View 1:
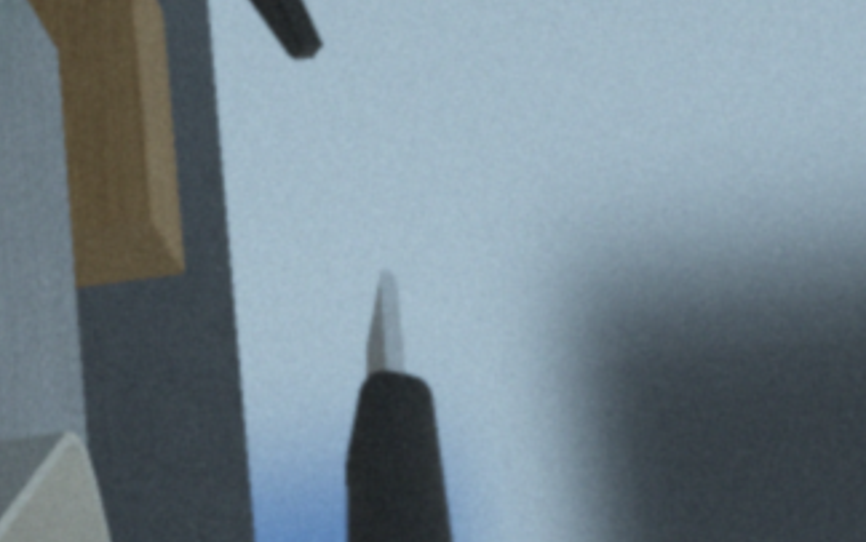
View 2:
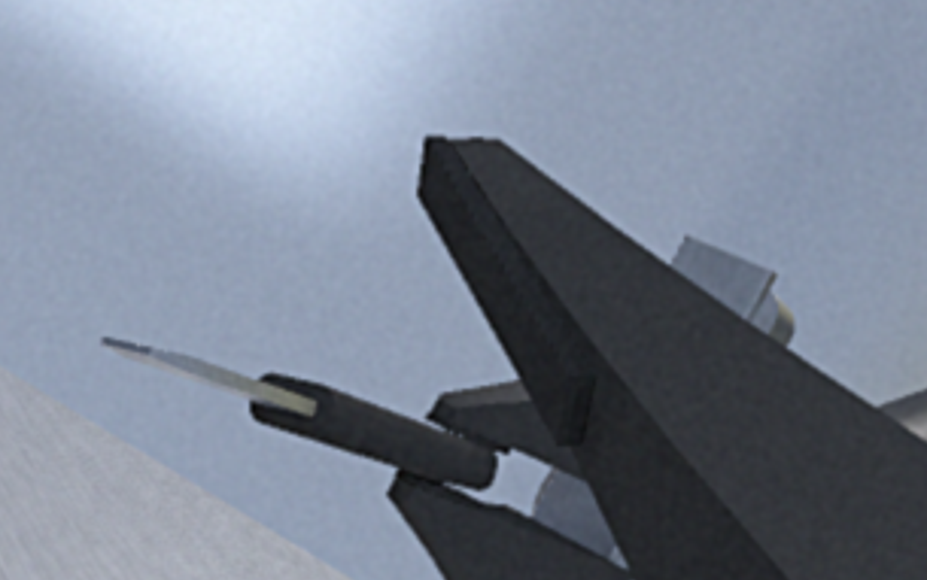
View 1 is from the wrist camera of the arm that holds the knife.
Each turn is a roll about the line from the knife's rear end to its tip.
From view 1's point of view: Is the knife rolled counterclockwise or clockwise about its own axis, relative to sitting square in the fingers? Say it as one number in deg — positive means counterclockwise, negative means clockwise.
-14
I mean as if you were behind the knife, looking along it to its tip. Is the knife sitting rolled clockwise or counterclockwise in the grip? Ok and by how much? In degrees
14° clockwise
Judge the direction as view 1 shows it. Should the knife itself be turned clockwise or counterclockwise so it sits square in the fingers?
counterclockwise
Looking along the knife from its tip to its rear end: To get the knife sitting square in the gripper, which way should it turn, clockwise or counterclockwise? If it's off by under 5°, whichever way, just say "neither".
clockwise
